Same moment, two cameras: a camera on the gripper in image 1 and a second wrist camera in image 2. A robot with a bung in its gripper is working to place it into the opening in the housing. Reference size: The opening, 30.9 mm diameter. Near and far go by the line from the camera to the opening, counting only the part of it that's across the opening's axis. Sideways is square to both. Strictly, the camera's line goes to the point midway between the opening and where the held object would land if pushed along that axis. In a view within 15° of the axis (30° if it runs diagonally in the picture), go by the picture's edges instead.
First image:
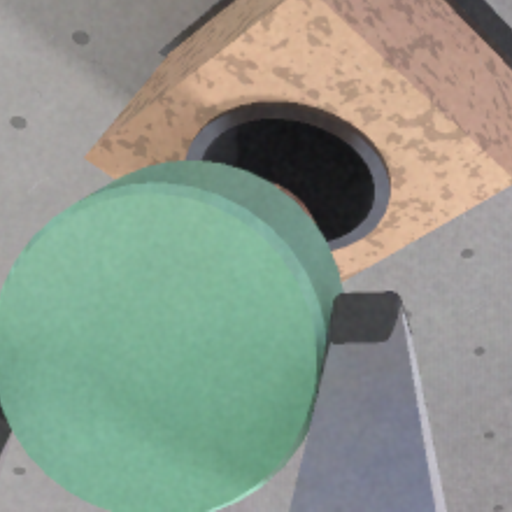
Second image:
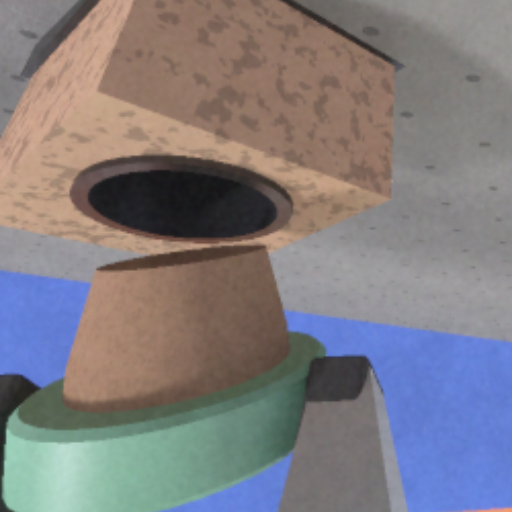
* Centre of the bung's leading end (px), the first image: (248, 250)
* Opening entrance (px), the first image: (288, 185)
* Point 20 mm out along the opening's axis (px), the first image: (246, 289)
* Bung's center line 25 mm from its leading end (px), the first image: (162, 346)
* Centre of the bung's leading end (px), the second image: (186, 256)
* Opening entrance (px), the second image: (187, 208)
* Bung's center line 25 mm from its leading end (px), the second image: (184, 426)
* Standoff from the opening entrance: 10 mm
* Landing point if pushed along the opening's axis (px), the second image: (200, 197)
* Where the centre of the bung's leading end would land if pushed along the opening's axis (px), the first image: (269, 202)
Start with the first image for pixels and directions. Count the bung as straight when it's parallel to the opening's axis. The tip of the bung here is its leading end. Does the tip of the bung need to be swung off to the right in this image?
No.
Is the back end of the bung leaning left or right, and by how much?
Left, 11.7°
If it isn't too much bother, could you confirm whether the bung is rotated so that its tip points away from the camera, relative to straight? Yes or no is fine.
Yes
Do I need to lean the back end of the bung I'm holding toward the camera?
No.
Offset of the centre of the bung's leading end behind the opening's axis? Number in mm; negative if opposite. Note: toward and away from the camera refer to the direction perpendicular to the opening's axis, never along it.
6
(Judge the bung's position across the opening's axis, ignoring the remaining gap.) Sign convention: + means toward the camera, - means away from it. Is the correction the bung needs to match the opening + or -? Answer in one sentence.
The correction is +.
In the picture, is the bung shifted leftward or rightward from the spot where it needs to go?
It's shifted leftward.
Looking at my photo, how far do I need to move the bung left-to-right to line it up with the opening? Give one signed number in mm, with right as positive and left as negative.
+2 mm
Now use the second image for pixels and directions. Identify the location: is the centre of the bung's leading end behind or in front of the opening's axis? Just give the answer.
In front
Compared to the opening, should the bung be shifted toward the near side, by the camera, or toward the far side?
Toward the far side, 6 mm.
